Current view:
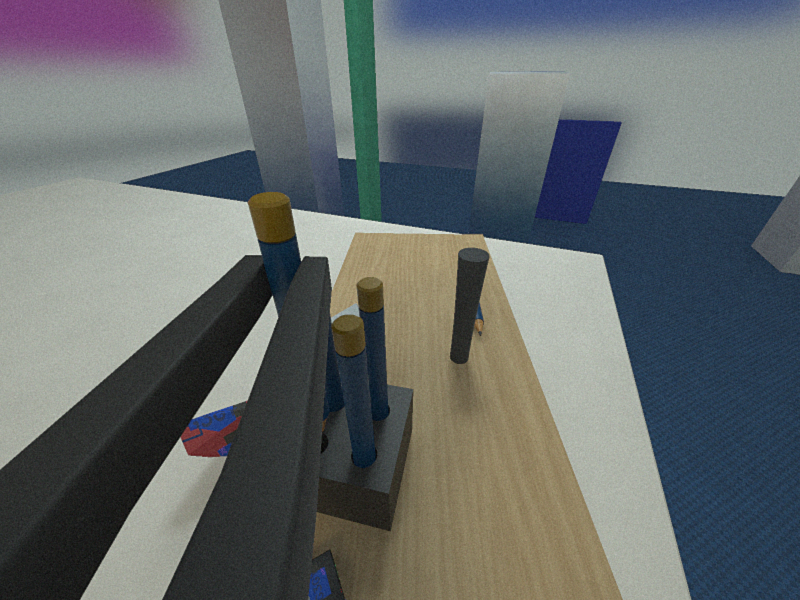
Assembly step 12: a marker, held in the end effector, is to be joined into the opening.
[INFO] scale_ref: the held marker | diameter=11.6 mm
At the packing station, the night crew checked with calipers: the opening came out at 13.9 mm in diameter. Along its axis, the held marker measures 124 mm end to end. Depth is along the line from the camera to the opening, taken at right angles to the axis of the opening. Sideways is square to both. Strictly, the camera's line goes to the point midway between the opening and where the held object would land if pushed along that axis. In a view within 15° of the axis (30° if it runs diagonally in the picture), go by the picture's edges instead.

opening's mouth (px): (315, 443)
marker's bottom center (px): (322, 433)
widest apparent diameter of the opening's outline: 28 px
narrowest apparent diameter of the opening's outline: 22 px
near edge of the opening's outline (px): (318, 455)
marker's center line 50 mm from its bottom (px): (307, 369)
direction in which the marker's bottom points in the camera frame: [-0.02, 0.80, 0.60]
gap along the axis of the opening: 0.0101 m
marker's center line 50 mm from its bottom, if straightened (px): (305, 367)
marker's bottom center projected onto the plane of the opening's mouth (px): (324, 444)
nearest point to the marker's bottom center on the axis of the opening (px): (312, 433)
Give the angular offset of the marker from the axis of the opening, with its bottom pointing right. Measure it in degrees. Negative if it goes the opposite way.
-1
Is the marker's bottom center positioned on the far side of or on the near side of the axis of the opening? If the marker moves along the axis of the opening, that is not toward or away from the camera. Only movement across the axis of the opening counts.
near side
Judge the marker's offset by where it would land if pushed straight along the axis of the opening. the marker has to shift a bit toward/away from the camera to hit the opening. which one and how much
away, 2.5 mm
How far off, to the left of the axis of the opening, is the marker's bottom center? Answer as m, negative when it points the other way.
-0.0044
